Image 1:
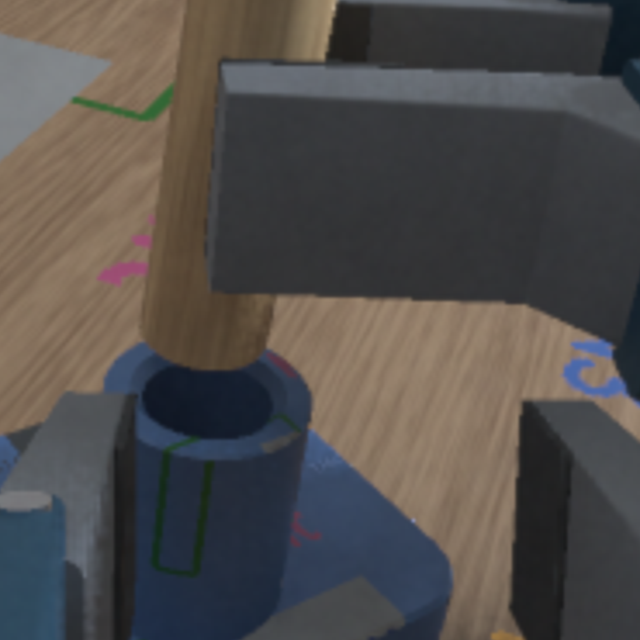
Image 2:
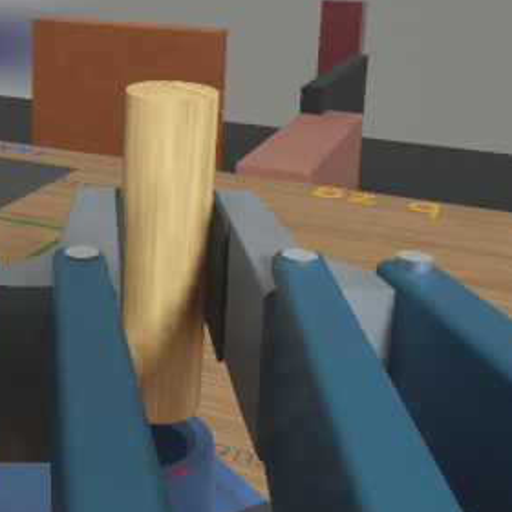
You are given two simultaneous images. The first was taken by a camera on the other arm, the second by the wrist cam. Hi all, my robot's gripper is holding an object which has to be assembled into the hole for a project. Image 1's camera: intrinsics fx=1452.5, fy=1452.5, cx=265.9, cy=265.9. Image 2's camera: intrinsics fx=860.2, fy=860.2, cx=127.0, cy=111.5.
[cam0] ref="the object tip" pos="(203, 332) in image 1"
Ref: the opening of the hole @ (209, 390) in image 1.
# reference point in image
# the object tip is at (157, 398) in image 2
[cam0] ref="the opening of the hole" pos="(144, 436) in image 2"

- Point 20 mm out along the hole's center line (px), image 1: (226, 252)
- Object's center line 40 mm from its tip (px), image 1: (256, 28)
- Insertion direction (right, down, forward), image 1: [-0.12, 0.85, 0.52]
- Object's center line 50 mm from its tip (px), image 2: (170, 141)
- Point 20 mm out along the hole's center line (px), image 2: (148, 336)
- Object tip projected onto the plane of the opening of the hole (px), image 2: (156, 432)
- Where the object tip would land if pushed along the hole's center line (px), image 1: (198, 378)
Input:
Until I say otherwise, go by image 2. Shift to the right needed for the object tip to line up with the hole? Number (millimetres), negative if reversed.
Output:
-2.3
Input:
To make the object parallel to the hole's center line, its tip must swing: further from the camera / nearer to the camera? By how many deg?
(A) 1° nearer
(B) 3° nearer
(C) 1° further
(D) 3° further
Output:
B
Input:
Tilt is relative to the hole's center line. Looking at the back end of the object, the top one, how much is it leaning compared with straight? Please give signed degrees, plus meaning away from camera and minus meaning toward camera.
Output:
-3°
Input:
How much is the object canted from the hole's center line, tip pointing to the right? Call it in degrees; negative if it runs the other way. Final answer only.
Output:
0
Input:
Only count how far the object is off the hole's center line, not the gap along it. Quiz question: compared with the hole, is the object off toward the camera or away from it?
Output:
Away from it
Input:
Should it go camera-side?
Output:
Yes.
